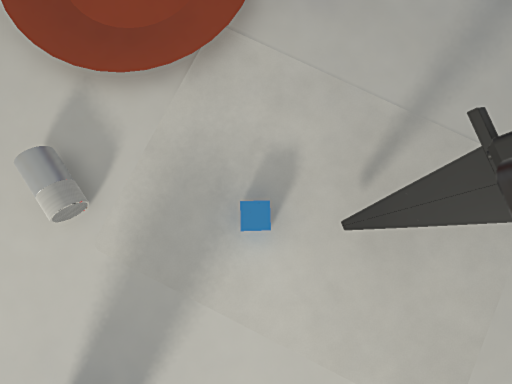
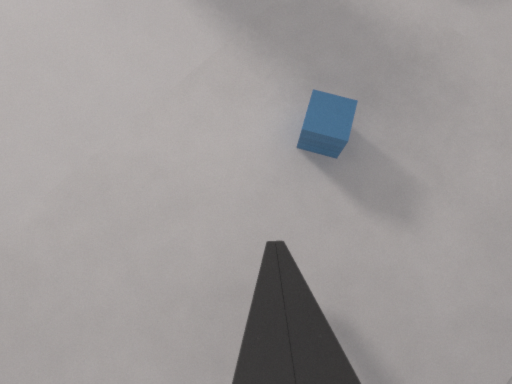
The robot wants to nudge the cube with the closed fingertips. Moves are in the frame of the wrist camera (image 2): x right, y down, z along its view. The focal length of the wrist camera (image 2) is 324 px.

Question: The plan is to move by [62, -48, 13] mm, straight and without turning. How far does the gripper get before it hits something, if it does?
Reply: All the way
